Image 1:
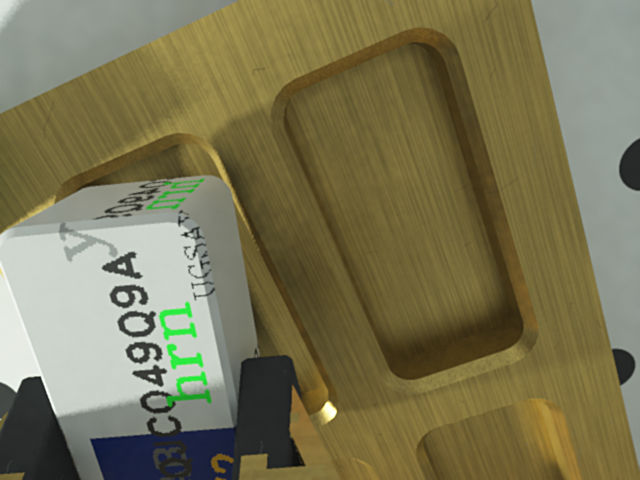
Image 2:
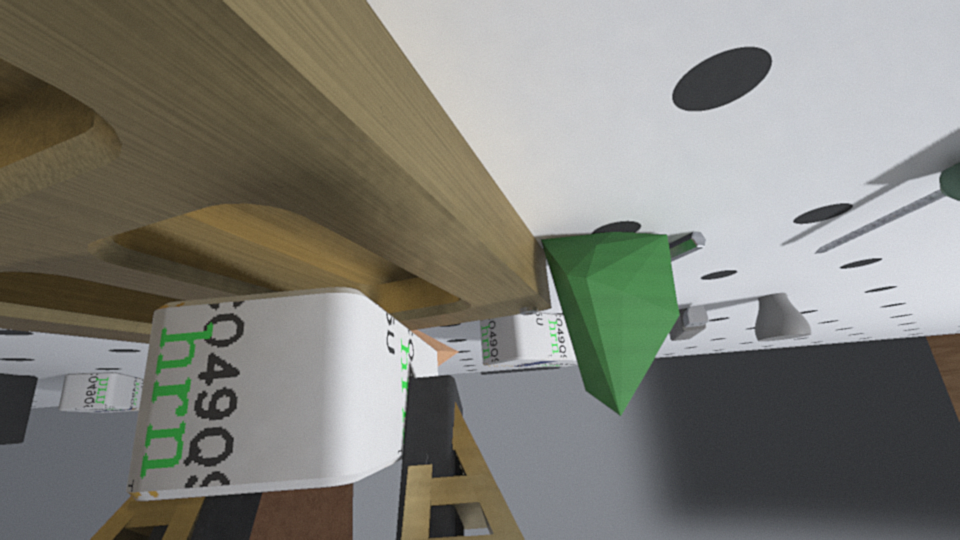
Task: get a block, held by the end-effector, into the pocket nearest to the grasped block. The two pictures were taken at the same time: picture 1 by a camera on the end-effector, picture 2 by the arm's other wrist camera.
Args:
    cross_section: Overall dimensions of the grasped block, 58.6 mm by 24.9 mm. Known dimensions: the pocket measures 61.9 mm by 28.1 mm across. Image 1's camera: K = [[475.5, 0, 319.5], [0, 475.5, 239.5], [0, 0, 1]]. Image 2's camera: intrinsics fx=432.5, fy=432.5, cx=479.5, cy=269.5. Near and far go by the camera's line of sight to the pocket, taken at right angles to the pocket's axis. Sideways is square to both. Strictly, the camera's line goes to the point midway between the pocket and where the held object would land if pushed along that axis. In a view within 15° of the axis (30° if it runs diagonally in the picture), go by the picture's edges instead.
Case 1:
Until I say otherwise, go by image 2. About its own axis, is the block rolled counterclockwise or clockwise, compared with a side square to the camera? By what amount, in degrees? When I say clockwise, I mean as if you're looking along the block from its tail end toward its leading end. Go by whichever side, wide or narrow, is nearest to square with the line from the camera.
21° counterclockwise
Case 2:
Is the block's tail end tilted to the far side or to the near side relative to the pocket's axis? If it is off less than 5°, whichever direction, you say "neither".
neither
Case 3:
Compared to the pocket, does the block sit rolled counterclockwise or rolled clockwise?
Clockwise
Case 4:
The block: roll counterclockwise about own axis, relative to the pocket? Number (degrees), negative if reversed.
-17
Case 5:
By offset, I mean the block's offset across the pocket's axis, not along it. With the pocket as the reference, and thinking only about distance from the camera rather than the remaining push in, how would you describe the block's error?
Closer to the camera than the target
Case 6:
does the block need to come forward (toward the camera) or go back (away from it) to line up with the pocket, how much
back, 1 mm
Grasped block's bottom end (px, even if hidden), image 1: [187, 343]
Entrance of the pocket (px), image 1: [207, 315]
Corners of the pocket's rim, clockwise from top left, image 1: [54, 198], [197, 135], [336, 413], [215, 452]
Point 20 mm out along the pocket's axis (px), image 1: [178, 381]
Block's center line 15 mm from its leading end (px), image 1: [160, 400]
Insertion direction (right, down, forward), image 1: [0.00, -0.36, 0.93]
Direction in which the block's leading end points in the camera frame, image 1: [0.00, -0.36, 0.93]
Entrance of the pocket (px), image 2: [335, 288]
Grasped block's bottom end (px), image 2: [343, 334]
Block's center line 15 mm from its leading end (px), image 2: [341, 424]
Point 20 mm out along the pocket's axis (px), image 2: [332, 402]
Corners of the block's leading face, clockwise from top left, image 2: [153, 303], [351, 285], [434, 349], [339, 357]
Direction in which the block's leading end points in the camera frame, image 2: [-0.08, -0.95, 0.31]
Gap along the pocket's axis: 9 mm
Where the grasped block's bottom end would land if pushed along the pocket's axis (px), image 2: [344, 287]
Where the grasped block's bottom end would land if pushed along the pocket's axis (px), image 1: [199, 317]
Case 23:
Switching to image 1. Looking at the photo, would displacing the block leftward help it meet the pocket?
No
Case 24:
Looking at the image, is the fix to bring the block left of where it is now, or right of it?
The fix is to bring it right.
